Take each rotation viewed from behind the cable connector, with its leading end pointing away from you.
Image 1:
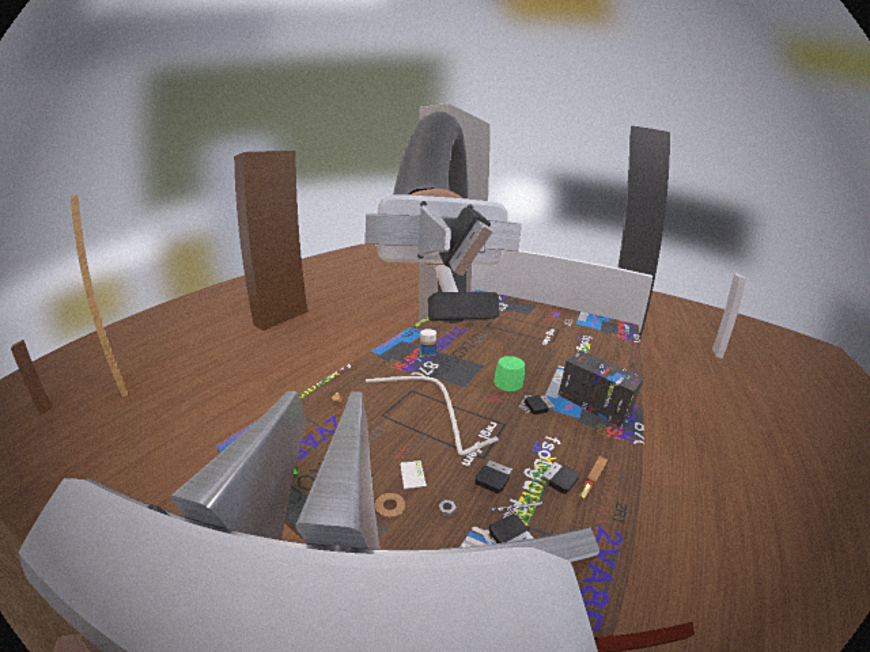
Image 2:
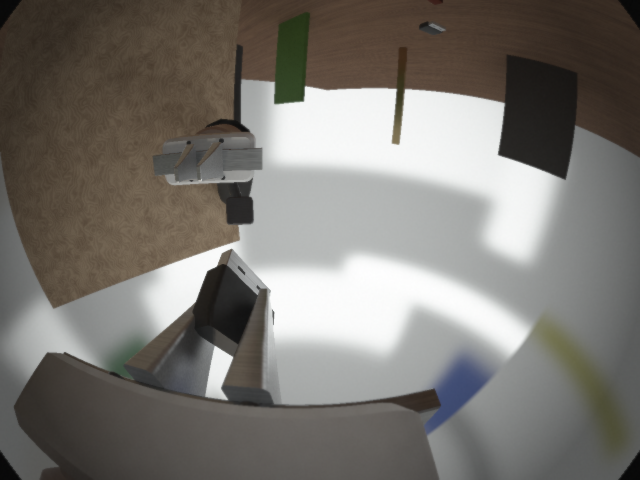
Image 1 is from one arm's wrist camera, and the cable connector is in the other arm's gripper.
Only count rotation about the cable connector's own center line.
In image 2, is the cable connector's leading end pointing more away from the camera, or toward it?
away
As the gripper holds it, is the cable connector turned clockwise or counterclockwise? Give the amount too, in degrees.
counterclockwise, 26°
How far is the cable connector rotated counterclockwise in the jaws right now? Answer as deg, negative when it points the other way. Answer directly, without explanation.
+26
